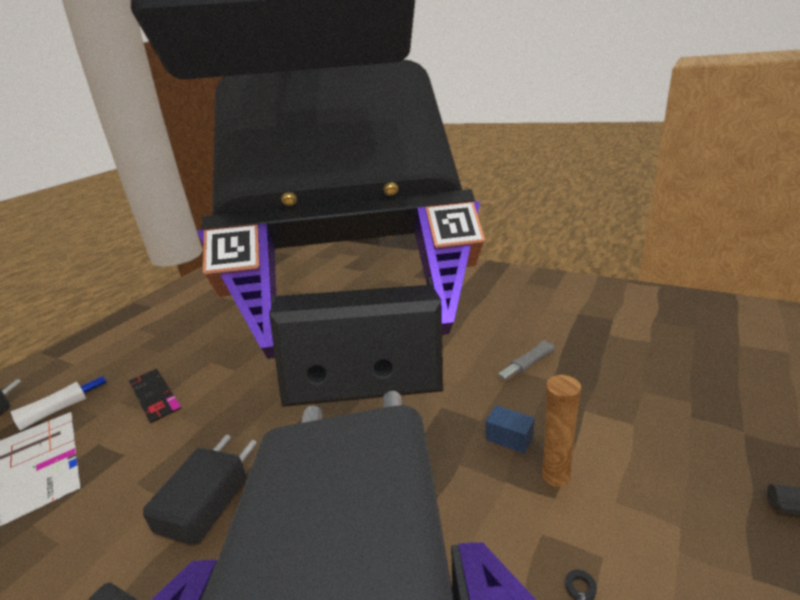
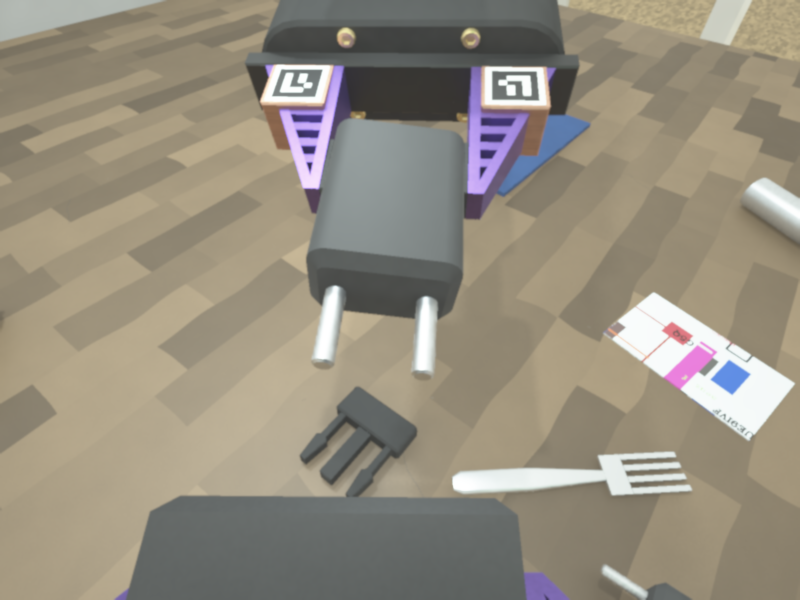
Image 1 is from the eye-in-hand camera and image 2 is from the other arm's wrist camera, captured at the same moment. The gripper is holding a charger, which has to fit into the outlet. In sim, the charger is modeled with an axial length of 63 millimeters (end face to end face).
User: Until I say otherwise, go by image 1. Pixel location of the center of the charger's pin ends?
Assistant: [352, 405]
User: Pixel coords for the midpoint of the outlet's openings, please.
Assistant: [350, 371]
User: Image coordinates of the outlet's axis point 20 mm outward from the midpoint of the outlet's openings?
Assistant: [351, 407]
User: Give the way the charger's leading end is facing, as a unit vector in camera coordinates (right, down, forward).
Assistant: [-0.05, -0.33, 0.94]
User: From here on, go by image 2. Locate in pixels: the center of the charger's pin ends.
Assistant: [372, 371]
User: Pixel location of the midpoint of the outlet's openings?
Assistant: [371, 514]
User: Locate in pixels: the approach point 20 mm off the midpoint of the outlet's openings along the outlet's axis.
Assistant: [376, 399]
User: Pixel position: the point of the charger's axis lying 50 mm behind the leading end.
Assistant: [395, 186]
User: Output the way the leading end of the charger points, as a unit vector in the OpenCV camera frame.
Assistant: [-0.08, 0.83, -0.56]
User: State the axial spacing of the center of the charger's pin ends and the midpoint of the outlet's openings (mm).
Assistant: 24.3 mm
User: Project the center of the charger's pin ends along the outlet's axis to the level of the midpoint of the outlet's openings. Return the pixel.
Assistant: [365, 511]
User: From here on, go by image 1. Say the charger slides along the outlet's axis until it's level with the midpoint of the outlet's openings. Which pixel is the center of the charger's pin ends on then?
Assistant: [351, 361]
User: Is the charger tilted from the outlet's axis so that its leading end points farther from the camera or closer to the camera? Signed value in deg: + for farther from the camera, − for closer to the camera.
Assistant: -2
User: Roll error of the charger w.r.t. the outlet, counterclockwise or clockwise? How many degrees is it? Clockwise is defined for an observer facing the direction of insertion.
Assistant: counterclockwise, 8 degrees
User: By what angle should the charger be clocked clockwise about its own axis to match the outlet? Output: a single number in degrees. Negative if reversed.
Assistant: 8
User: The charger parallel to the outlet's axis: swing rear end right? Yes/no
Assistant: yes
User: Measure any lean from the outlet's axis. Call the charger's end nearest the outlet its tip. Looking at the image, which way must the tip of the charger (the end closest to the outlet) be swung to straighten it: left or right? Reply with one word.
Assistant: left
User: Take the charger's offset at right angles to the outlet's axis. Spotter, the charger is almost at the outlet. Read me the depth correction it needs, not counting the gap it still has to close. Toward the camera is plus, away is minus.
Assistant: -3.2 mm
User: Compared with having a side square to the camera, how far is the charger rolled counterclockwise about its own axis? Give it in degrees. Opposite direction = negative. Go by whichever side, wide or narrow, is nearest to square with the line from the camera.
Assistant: 16
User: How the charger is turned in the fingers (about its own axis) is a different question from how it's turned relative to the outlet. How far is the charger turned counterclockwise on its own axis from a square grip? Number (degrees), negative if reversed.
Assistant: 8
